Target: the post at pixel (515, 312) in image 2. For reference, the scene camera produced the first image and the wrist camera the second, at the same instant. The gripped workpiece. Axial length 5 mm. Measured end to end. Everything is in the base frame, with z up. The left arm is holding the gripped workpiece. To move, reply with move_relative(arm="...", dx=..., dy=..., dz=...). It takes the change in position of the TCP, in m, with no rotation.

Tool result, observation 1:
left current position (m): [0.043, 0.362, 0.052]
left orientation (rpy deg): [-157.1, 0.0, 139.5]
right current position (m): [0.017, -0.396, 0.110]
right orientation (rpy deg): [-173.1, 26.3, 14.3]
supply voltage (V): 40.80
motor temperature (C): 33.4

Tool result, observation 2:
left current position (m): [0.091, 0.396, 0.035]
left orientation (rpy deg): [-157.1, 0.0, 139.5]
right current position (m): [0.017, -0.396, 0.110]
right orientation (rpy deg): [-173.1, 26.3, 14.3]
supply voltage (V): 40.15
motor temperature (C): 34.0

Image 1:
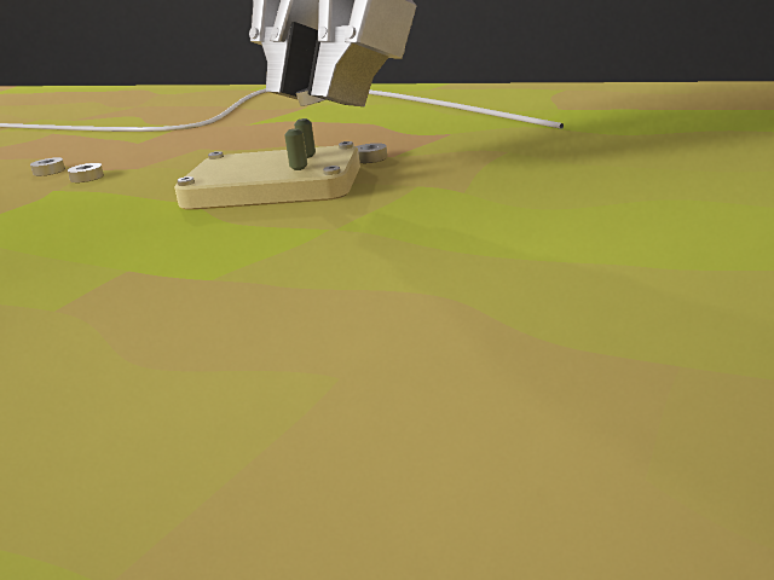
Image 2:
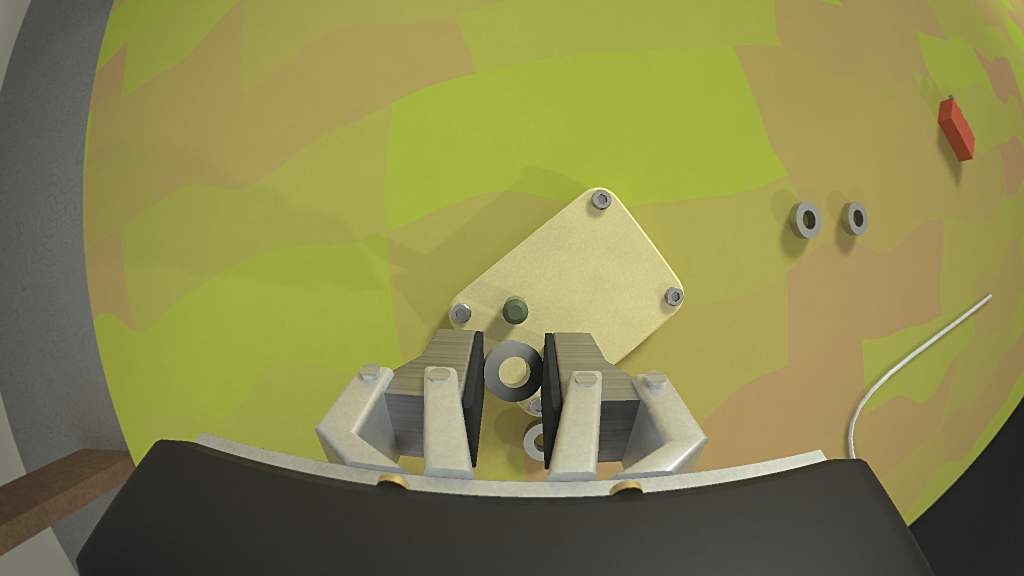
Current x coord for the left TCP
0.091

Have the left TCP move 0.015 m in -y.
move_relative(arm="left", dx=0.000, dy=-0.015, dz=0.000)
